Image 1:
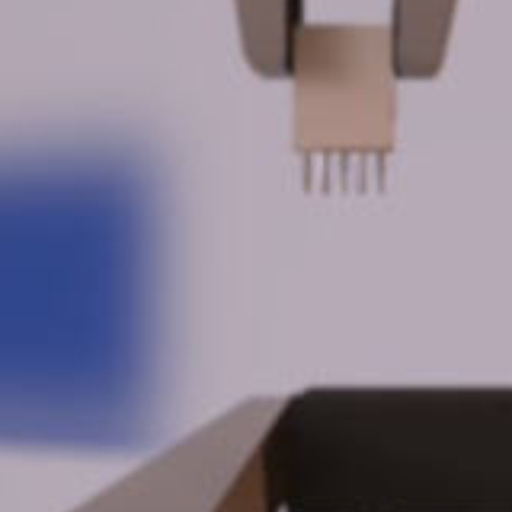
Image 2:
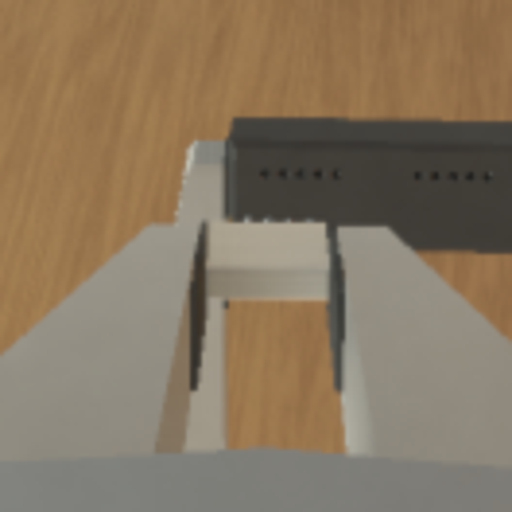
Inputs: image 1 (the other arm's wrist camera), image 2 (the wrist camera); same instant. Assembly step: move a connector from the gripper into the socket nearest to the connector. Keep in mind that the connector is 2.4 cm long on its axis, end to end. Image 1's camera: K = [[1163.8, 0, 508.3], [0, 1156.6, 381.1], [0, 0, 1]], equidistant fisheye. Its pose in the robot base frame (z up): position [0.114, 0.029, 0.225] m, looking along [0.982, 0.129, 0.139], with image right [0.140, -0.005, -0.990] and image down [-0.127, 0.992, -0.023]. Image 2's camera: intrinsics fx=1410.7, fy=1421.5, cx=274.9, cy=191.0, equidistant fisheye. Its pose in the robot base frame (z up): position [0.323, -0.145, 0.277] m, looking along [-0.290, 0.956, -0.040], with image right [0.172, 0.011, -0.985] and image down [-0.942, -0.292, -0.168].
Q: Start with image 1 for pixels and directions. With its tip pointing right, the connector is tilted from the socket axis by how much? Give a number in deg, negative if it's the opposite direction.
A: -1

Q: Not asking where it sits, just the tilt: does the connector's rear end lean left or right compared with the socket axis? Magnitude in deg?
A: right, 1°

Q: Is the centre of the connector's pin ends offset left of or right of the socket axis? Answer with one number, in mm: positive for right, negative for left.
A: -4

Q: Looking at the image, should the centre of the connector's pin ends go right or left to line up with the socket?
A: right

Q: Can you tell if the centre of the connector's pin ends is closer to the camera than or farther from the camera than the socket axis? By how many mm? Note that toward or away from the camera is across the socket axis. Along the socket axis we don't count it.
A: farther, 1 mm

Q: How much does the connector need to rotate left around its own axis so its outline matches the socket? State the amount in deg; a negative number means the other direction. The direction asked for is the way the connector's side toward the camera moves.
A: 0

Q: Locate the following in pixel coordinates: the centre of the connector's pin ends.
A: [342, 194]

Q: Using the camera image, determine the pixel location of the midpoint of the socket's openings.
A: [373, 389]

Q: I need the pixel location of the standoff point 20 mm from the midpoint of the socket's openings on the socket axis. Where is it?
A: [372, 244]

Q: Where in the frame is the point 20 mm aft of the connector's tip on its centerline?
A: [345, 51]

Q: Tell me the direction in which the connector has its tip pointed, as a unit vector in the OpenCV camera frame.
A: [-0.02, 0.99, 0.10]

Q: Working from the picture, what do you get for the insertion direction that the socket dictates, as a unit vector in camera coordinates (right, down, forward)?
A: [0.00, 0.99, 0.10]

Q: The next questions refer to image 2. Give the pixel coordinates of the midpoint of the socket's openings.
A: [301, 174]

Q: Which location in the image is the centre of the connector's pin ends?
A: [268, 221]

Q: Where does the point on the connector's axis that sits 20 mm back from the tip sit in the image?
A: [267, 273]

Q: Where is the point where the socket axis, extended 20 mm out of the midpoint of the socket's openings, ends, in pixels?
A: [302, 213]

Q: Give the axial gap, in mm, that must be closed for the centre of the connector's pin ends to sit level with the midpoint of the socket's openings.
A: 27 mm

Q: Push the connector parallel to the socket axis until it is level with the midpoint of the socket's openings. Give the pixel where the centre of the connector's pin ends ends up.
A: [271, 167]

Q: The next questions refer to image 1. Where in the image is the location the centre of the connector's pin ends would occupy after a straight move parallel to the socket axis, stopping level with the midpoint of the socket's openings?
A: [343, 388]
